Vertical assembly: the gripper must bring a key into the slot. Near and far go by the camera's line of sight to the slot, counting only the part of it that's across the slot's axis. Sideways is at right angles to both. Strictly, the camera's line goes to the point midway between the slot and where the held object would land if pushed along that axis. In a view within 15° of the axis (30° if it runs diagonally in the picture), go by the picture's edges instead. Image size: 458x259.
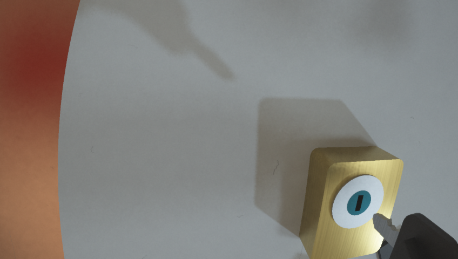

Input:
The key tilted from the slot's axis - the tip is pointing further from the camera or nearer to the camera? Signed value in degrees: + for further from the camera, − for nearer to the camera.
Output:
-1.9
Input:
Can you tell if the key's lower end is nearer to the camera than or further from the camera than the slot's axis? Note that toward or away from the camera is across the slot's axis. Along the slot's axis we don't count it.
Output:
Nearer
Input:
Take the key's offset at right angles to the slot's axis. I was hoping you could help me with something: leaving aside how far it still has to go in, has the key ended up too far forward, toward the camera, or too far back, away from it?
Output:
forward
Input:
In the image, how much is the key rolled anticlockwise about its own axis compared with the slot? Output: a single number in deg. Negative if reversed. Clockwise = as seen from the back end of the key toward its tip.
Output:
0.0
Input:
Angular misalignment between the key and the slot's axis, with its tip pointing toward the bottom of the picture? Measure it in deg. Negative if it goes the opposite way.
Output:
+1.5
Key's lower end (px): (375, 215)
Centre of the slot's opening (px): (359, 203)
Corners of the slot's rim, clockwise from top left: (358, 195), (363, 194), (359, 210), (354, 211)
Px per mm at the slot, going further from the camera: 1.4
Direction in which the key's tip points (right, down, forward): [-0.09, -0.23, 0.97]
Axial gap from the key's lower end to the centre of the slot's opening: 21.3 mm
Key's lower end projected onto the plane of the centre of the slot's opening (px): (353, 194)
